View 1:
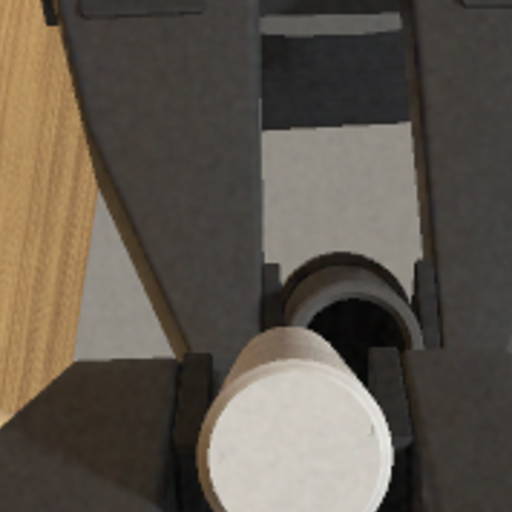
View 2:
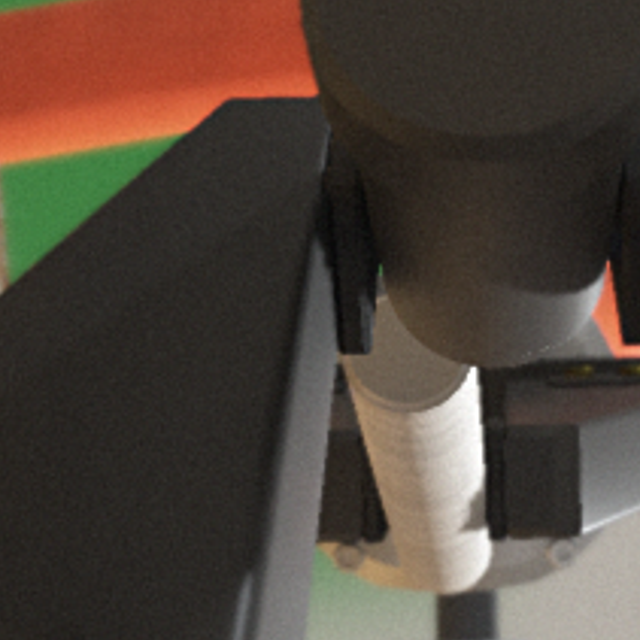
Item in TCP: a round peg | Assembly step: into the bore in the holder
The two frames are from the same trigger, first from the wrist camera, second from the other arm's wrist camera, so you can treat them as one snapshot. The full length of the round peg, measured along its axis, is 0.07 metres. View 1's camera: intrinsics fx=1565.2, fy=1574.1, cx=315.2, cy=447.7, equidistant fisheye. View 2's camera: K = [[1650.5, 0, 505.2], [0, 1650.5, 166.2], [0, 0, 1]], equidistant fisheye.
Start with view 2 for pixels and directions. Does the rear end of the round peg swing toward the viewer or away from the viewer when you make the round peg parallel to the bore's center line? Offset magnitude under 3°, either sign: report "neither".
Away
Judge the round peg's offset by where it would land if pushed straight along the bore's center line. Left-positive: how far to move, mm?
-7.6 mm
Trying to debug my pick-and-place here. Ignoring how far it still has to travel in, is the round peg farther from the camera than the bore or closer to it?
Farther
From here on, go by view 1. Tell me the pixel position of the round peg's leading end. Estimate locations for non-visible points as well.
x=288, y=382
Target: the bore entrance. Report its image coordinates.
x=353, y=351
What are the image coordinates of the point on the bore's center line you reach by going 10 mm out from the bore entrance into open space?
x=357, y=361
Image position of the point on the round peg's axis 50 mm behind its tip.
x=292, y=426
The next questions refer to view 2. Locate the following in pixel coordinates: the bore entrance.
x=493, y=262
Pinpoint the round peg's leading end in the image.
x=407, y=348
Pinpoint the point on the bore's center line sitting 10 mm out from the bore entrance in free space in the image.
x=495, y=307
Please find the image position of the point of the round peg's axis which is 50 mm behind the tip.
x=435, y=507
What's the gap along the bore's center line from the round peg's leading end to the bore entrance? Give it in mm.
21.7 mm
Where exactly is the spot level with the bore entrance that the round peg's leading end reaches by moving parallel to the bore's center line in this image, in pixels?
x=390, y=259
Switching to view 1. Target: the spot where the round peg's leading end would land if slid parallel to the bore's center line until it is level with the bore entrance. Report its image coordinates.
x=287, y=358
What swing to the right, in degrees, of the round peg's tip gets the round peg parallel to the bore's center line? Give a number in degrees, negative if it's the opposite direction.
0
